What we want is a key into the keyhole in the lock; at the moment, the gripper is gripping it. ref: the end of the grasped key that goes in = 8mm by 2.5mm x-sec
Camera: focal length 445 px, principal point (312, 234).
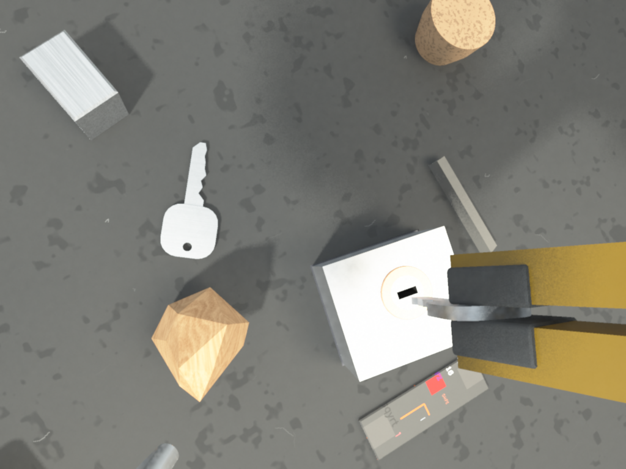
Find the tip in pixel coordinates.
(414, 300)

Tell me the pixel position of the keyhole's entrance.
(407, 292)

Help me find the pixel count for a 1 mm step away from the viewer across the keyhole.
2.3

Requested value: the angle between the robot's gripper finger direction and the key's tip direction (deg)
19 degrees

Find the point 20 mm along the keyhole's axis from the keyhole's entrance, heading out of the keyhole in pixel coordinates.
(426, 296)

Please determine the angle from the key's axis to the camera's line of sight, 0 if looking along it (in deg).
24 degrees

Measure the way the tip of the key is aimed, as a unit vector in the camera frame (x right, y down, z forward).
[-0.19, 0.09, 0.98]

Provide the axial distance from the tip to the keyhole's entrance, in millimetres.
21.7 mm

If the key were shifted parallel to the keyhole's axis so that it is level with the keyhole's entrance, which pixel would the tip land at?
(394, 296)

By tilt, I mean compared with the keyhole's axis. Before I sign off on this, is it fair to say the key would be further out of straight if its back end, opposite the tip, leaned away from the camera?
Yes

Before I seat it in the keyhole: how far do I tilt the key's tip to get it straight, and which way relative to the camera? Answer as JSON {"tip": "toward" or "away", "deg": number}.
{"tip": "away", "deg": 3}

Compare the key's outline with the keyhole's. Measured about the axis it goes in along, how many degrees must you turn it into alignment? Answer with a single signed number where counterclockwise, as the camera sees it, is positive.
+15 degrees

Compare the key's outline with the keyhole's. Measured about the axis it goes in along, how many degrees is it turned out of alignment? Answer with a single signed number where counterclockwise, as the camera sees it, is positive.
-15 degrees

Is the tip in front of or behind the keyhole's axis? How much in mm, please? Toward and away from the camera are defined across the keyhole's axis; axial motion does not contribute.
in front, 5.0 mm

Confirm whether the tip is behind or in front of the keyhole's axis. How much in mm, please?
in front, 5.0 mm
